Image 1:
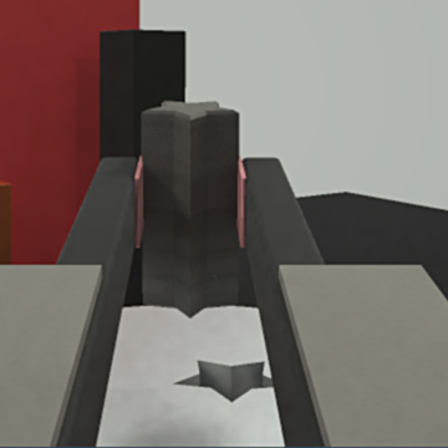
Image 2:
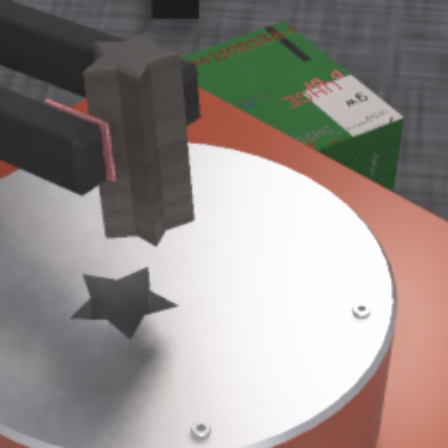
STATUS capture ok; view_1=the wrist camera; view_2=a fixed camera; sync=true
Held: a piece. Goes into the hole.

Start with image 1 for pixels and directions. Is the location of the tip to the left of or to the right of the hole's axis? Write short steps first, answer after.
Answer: Tip at (190, 300), hole at (231, 377)
Gap along the axis ≈ 16.4 mm
Pushed straight in, it lands at (190, 378)
Its miss has a component of 41.3 px to the left
Scale that way ≈ 4.76 px/mm
Offset = 41.3 / 4.76 = 8.7 mm
So: Left

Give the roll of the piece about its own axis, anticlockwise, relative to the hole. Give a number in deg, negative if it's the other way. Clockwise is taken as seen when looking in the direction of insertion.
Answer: 2

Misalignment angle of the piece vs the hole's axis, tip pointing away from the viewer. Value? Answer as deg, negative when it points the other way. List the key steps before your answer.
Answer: If it were straight, the piece would be seen about 74° from end-on
It's seen about 67° from end-on
Its tail end leans 74 - 67 = 7° toward the viewer, so its tip points away from the viewer
So: 7

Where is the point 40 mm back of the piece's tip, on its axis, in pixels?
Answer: (190, 112)

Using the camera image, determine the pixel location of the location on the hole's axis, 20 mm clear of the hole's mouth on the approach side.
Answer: (231, 283)

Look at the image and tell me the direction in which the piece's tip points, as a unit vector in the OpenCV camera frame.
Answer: [0.00, 0.99, 0.15]

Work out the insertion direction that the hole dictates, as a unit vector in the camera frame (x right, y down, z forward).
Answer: [-0.01, 1.00, 0.03]

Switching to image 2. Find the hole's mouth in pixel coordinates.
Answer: (121, 300)

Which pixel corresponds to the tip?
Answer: (147, 223)

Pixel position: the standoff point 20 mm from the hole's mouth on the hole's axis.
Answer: (120, 230)

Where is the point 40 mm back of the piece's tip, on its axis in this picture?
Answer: (128, 57)

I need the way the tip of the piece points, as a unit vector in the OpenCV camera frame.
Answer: [0.14, 0.75, 0.65]

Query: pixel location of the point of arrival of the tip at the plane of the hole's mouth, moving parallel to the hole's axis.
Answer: (148, 280)
